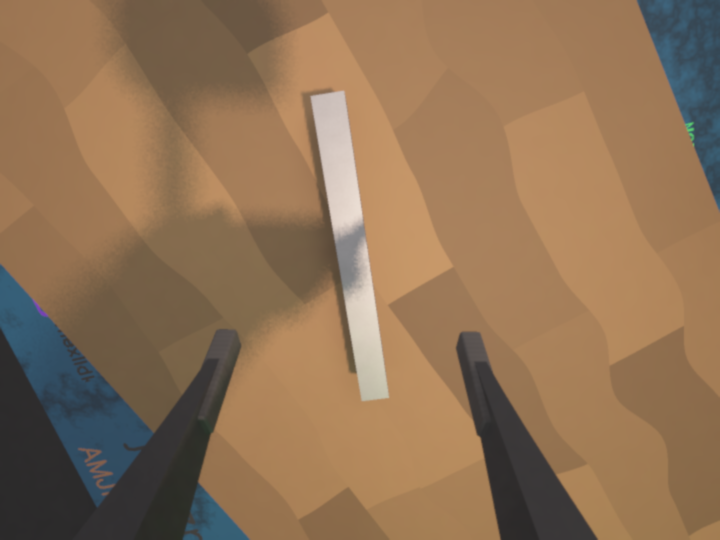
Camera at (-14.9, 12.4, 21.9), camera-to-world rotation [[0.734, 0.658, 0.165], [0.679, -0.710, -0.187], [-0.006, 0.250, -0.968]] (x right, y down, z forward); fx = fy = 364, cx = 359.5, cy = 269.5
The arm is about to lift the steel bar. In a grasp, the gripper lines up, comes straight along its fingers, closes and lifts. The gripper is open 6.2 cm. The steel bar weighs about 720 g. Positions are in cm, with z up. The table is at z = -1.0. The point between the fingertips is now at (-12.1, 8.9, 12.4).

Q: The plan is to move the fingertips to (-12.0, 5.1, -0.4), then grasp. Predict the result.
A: A finger hits the steel bar on the way in.

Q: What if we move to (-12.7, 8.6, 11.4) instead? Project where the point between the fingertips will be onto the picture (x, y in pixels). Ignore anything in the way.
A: (330, 319)

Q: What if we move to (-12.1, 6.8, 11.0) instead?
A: (309, 363)

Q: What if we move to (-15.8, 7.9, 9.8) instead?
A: (252, 258)

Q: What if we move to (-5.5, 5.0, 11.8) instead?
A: (415, 523)

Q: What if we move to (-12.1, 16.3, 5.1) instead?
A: (467, 153)

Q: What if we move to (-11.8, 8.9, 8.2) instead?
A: (357, 298)

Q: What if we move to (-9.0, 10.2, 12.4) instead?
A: (458, 376)

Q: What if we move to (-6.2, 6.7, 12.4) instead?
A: (439, 498)
